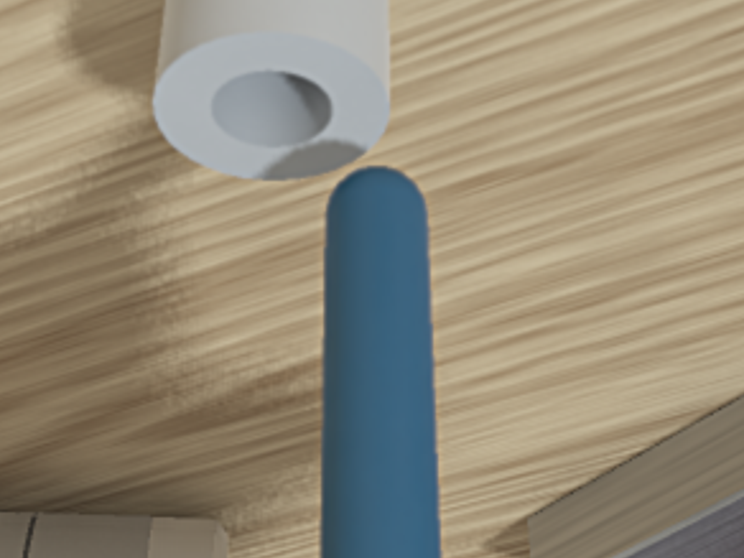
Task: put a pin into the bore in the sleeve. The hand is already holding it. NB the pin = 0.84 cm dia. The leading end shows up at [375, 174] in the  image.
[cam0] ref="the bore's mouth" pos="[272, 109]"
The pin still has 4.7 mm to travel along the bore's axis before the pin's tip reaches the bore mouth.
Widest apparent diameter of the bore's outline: 122 px
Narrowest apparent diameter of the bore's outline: 76 px
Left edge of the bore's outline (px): [210, 108]
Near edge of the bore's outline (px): [271, 70]
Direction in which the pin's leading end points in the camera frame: [-0.03, -0.70, 0.71]
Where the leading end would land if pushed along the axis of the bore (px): [375, 129]
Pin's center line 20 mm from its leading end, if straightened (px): [376, 397]
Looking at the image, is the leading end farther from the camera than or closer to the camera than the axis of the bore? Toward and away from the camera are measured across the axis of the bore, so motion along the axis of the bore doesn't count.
Farther
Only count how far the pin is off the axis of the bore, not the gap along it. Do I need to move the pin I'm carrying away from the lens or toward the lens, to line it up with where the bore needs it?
I need to move it toward the lens.
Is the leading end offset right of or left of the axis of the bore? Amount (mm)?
9 mm right
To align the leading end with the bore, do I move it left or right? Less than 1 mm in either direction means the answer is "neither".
Left
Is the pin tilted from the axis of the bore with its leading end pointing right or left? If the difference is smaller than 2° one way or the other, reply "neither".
neither
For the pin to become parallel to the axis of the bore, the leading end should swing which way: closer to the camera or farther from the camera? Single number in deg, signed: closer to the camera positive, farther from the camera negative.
-2
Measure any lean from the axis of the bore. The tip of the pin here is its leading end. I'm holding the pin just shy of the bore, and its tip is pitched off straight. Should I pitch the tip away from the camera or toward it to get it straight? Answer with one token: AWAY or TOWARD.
AWAY
